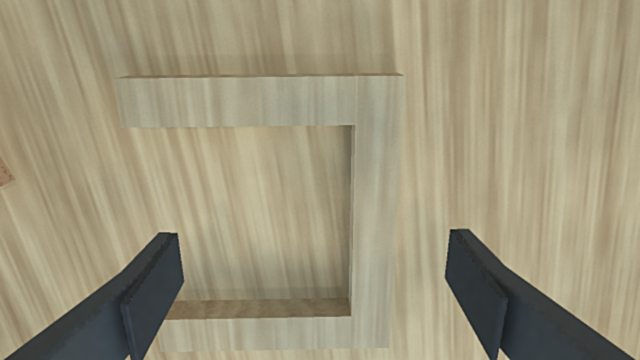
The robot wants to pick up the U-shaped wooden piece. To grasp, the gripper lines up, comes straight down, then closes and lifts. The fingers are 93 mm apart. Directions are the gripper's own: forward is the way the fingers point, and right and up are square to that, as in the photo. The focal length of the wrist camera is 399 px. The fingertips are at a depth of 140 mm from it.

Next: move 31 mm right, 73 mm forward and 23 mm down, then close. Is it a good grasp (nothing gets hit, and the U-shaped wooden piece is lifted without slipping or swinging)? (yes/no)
yes

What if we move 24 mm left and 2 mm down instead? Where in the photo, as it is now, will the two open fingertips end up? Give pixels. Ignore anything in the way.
[113, 263] and [378, 260]

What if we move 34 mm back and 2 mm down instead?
[144, 325] and [484, 320]
